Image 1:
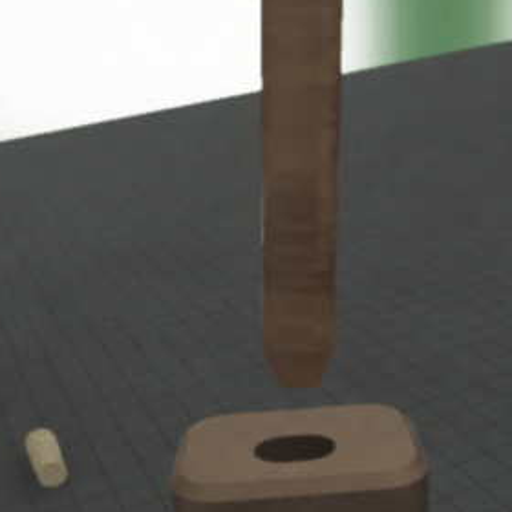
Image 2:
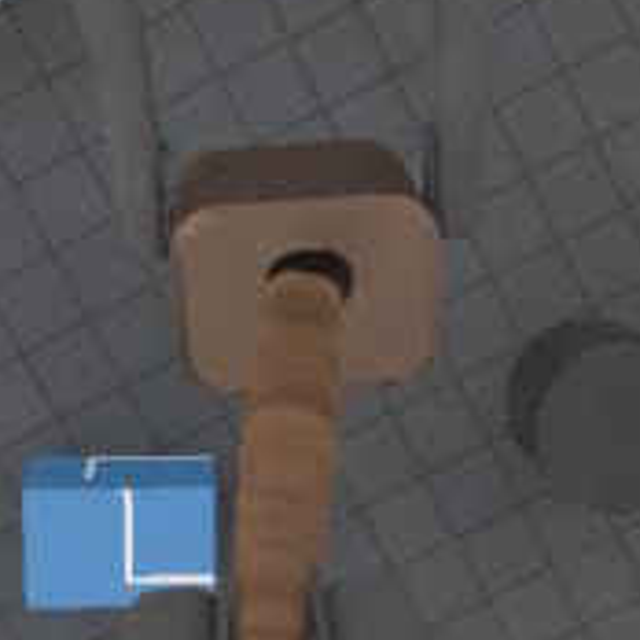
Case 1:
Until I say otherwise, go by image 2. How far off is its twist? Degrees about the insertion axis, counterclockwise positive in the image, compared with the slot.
-13.2
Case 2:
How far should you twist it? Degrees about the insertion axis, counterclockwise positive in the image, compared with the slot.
+13.2
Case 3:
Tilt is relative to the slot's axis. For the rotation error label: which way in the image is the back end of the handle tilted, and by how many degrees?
Left, 4.4°
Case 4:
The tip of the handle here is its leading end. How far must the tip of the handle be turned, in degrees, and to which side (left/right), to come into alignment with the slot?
4.4 degrees, left
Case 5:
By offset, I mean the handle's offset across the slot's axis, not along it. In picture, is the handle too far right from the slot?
No
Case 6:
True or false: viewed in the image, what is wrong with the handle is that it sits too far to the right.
False
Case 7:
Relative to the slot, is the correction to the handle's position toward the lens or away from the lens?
Away from the lens
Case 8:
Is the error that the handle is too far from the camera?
No
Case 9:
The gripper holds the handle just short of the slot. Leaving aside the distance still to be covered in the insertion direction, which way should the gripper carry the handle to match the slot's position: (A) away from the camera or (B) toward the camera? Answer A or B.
A
